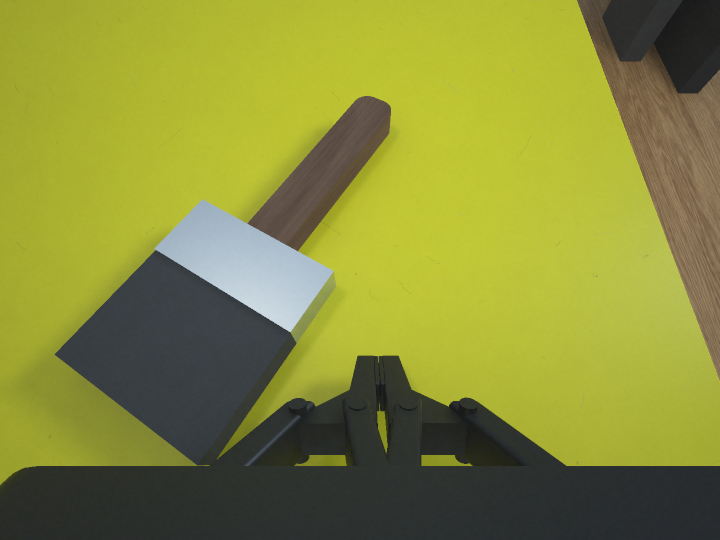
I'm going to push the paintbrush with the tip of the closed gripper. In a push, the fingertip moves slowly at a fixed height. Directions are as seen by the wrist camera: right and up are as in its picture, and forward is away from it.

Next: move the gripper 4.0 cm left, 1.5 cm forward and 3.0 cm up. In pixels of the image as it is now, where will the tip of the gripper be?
(268, 277)

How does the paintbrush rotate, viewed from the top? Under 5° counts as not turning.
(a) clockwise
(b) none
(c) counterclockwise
b
